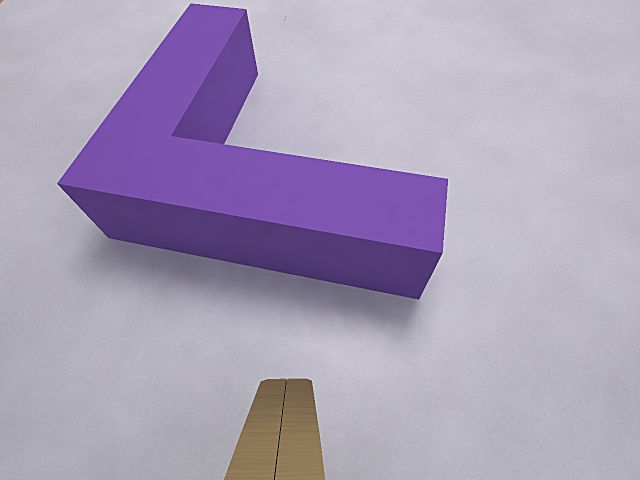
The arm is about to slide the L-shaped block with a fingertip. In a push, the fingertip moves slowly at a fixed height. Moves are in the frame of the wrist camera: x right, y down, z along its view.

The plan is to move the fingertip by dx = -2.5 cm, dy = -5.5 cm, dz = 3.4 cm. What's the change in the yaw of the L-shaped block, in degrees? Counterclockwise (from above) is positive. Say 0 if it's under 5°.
0

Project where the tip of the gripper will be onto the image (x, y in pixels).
(222, 182)
